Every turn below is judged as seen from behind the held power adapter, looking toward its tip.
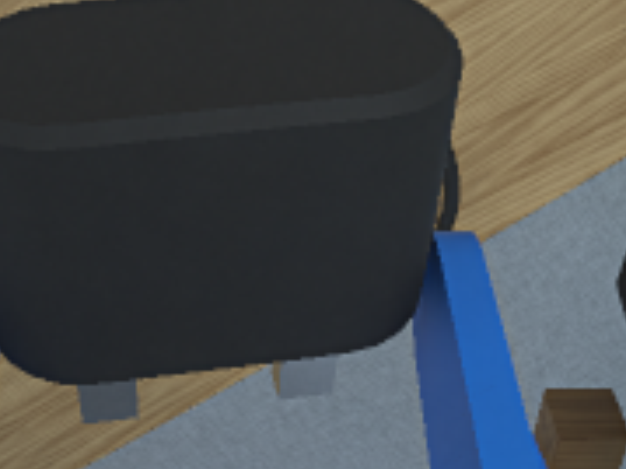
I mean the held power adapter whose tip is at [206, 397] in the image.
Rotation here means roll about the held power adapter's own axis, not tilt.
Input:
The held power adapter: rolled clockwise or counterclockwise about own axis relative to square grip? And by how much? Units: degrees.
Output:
9° counterclockwise
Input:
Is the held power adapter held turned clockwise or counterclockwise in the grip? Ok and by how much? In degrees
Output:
9° counterclockwise
